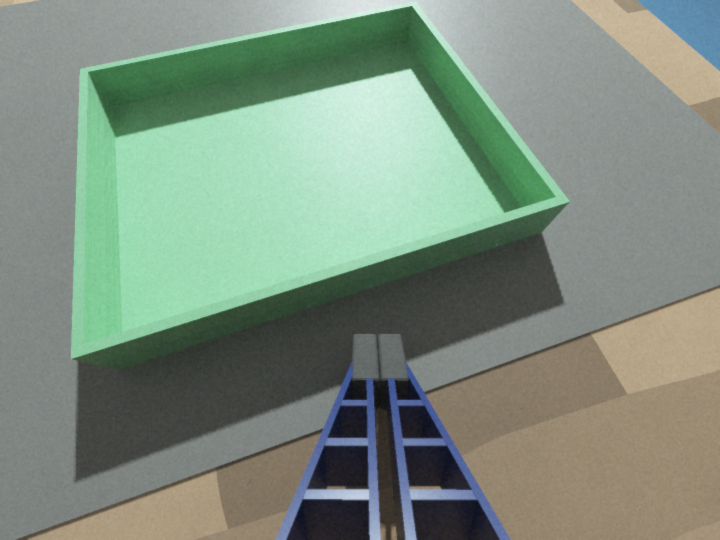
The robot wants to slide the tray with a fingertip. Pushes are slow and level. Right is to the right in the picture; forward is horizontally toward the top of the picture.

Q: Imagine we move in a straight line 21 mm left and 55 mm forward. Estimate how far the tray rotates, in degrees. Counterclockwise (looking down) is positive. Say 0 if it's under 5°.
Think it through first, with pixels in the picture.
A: The push goes from (376, 348) to (328, 229).
In the picture, it goes mostly up.
The center of mass is at (300, 154).
The push's line passes through the center of mass.
Pushing up, through the center of mass, slides it with almost no turn.
Answer: 0

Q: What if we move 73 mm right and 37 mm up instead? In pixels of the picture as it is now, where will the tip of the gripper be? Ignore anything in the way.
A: (633, 319)

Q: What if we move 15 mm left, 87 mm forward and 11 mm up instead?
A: (342, 159)

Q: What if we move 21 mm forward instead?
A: (375, 298)
